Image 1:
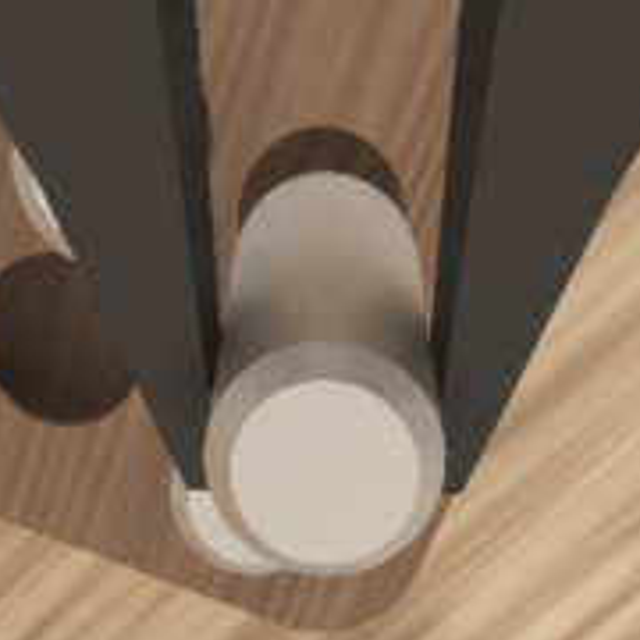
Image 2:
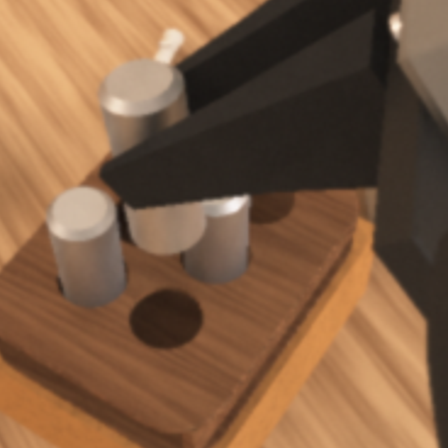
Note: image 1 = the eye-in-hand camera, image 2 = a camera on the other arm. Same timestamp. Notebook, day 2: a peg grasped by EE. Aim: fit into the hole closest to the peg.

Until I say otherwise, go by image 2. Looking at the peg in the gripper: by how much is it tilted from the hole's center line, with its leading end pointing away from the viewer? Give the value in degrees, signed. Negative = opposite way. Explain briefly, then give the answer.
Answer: If it were straight, the peg would be seen about 38° from end-on
It's seen about 43° from end-on
Its rear end leans 43 - 38 = 5° away from the viewer, so its leading end points toward the viewer
Answer: -5
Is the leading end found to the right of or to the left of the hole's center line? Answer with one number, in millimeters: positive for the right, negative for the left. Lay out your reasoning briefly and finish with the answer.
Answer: Leading end at (169, 231), hole at (166, 317)
Gap along the axis ≈ 30.2 mm
Pushed straight in, it lands at (175, 313)
Its miss has a component of 9.8 px to the right
Scale that way ≈ 4.42 px/mm
Offset = 9.8 / 4.42 = 2.2 mm
Answer: 2.2
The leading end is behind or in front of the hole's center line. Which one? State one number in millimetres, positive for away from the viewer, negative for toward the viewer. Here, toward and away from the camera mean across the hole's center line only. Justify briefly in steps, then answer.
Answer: Leading end at (169, 231), hole at (166, 317)
Gap along the axis ≈ 30.2 mm
Pushed straight in, it lands at (175, 313)
Its miss has a component of 2.7 px away from the viewer
Scale that way ≈ 3.71 px/mm
Offset = 2.7 / 3.71 = 0.7 mm
Answer: 0.7
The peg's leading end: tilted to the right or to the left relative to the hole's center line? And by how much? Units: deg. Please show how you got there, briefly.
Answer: Leading end at (169, 231)
30 mm back along its center line: (147, 119)
If it were straight, that would be at (161, 127)
The difference has a component of 13.6 px to the left
At about 5.66 px/mm, that's 13.6 / 5.66 = 2.4 mm
Its rear end leans asin(2.4 / 30) = 5° that way, so its leading end points to the right
Answer: 5° right
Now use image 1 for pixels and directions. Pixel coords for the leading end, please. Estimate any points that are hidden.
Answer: (326, 269)
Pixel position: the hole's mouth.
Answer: (322, 224)
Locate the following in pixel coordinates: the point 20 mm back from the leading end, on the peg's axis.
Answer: (325, 360)
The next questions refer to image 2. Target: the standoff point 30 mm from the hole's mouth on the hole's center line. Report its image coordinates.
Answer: (158, 236)
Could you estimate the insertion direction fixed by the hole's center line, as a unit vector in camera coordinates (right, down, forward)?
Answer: [0.02, 0.54, 0.84]
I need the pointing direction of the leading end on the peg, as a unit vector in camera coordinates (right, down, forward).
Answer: [0.10, 0.60, 0.80]
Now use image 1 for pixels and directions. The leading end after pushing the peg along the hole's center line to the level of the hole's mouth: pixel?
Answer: (309, 202)
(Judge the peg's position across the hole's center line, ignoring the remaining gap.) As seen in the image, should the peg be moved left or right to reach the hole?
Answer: Right
